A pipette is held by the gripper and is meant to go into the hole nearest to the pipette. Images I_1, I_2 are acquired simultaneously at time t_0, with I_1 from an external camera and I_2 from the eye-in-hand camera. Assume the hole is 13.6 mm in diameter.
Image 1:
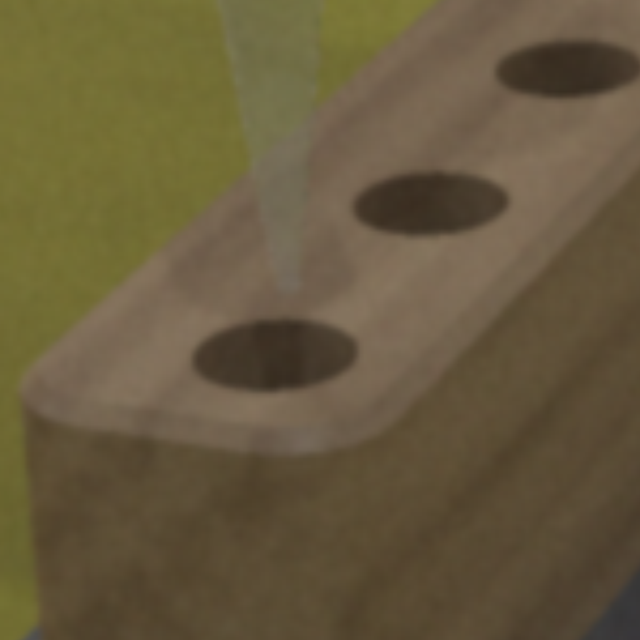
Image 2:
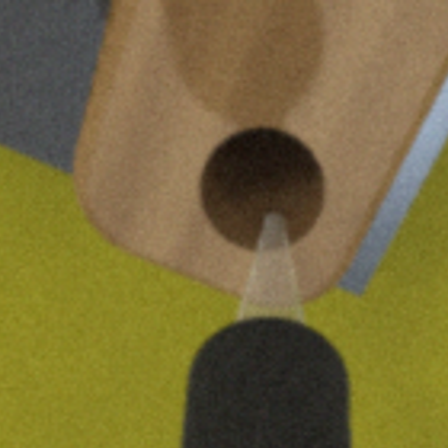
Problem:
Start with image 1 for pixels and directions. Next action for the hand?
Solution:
It's lined up and straight, so guide it straight in.

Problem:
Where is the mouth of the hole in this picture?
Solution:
(275, 354)

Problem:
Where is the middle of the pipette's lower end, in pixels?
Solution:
(288, 288)

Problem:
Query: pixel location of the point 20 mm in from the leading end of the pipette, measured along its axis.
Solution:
(274, 59)

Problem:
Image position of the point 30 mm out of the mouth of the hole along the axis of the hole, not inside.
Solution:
(253, 12)

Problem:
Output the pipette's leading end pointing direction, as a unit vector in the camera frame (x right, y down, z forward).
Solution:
[0.03, 0.93, 0.37]

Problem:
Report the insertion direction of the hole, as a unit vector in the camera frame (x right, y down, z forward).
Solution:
[0.03, 0.93, 0.37]

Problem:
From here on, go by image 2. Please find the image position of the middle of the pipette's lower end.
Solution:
(274, 221)

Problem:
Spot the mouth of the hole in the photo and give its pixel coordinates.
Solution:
(262, 192)

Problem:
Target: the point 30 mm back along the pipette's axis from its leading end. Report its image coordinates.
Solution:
(268, 394)

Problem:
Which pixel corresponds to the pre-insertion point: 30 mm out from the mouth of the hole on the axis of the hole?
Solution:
(254, 356)

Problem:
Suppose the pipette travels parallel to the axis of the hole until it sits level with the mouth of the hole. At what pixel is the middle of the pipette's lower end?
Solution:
(275, 192)

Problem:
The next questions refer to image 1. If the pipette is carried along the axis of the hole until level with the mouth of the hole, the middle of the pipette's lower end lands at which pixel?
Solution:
(292, 354)

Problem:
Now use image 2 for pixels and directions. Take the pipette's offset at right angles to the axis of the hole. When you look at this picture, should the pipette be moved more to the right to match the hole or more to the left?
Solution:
left

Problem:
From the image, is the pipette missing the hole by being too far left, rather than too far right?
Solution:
No
